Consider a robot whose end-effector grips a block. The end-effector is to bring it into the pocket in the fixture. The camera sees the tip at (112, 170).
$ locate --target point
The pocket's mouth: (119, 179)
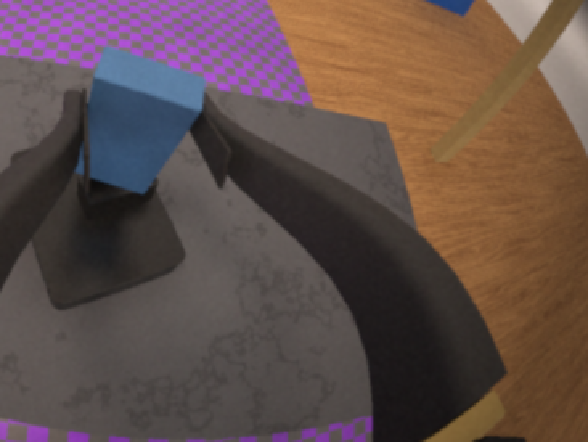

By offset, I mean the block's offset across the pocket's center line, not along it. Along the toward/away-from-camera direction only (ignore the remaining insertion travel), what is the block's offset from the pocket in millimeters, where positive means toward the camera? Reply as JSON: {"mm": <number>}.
{"mm": 5.4}
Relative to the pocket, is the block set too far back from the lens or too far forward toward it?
Too far forward toward the lens, 5.4 mm.
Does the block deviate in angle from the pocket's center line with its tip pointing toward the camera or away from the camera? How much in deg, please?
5° away
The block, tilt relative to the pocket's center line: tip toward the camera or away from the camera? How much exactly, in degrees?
5° away
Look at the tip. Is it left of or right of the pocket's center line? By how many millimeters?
4.0 mm left
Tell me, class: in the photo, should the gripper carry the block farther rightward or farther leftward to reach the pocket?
It should carry it farther rightward.
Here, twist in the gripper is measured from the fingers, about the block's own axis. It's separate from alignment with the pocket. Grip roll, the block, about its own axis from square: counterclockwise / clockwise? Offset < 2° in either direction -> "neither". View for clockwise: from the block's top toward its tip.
Clockwise
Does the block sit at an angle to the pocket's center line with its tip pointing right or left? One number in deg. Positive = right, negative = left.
-4
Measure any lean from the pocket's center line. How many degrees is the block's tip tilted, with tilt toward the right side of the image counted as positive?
-4°
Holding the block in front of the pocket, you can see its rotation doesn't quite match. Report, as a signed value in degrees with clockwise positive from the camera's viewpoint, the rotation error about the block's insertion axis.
+36 degrees
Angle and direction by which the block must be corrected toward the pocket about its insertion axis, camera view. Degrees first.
36° counterclockwise
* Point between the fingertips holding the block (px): (136, 103)
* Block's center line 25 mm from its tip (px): (123, 144)
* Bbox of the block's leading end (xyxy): [74, 147, 149, 193]
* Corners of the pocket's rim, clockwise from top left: (82, 176), (144, 158), (155, 181), (91, 201)
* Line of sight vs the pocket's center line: 30°
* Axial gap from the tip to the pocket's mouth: 15.2 mm
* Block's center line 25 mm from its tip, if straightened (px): (120, 138)
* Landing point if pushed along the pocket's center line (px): (108, 186)
